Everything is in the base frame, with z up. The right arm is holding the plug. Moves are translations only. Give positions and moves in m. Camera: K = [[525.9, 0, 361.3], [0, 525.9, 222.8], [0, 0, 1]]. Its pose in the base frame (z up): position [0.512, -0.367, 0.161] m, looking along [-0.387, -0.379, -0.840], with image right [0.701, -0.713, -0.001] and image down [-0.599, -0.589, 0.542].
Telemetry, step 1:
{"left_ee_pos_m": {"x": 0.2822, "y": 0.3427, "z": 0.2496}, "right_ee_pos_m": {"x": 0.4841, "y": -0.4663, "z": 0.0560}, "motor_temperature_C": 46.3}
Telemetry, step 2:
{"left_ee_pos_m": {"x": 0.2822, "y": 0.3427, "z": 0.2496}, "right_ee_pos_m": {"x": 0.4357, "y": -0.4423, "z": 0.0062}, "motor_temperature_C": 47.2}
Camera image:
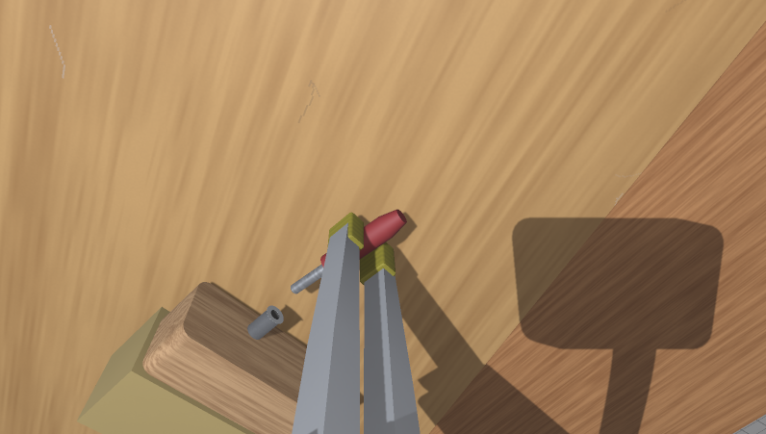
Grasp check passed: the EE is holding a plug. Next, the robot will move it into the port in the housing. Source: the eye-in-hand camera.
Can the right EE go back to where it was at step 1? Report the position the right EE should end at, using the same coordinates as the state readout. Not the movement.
{"x": 0.4841, "y": -0.4663, "z": 0.0560}
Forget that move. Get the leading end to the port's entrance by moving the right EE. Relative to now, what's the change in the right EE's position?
{"x": -0.0118, "y": -0.0015, "z": 0.0031}
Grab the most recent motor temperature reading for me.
47.2 C
